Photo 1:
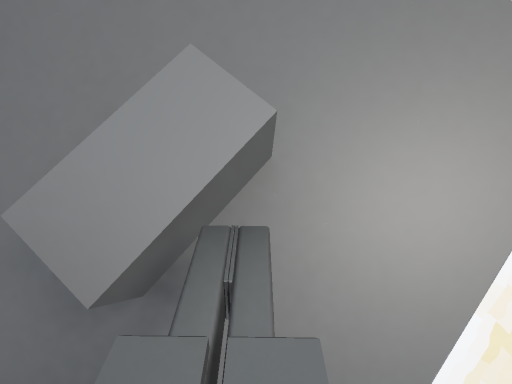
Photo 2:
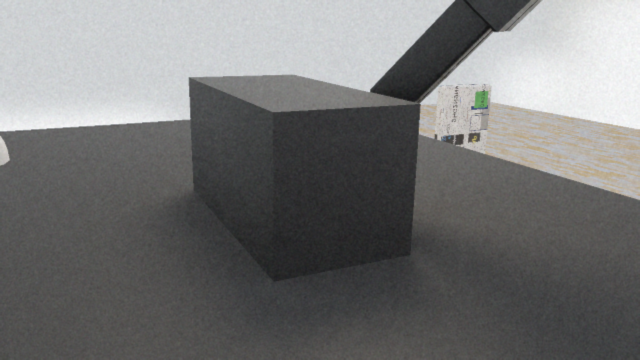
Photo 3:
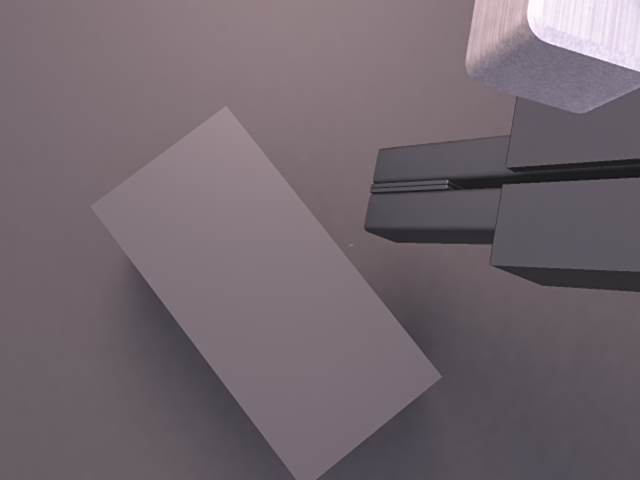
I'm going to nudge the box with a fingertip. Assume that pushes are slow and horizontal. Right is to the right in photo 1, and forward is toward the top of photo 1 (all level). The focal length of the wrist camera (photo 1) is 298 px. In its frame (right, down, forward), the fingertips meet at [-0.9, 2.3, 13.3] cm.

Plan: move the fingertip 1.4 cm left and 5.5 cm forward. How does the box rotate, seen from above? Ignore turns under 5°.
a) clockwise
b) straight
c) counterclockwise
c

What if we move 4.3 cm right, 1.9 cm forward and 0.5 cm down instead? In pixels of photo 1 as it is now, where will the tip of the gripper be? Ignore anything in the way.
[327, 204]

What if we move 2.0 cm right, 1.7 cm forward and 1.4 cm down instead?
[277, 211]

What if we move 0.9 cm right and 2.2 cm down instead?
[256, 246]

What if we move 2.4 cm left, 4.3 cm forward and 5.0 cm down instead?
[205, 181]
